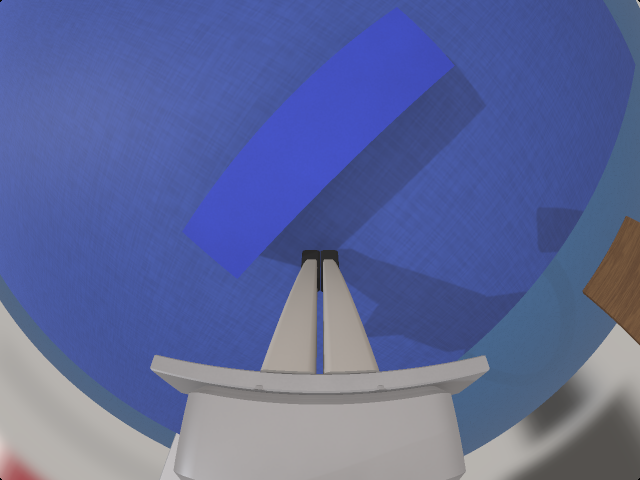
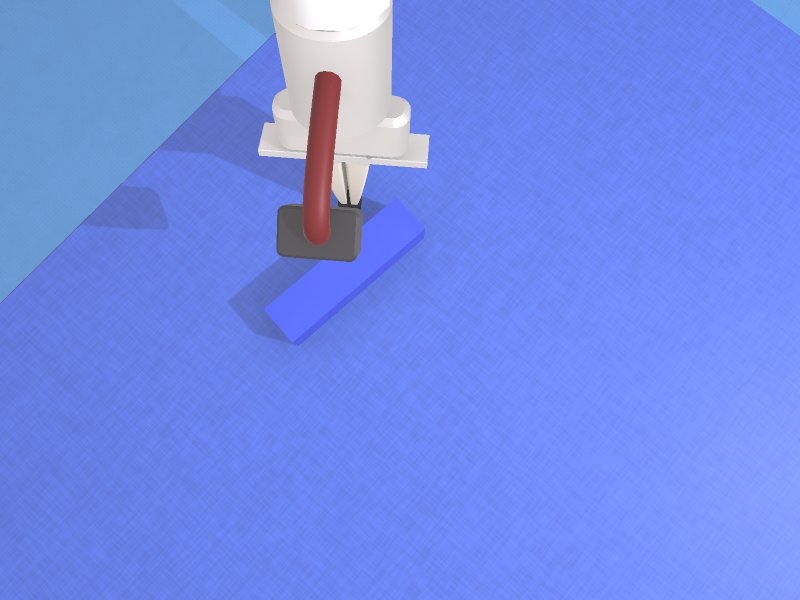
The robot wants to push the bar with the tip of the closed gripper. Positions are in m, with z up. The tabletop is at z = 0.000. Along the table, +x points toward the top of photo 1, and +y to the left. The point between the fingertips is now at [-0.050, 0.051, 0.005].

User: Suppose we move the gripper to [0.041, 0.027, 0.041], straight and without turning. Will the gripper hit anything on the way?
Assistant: Yes.
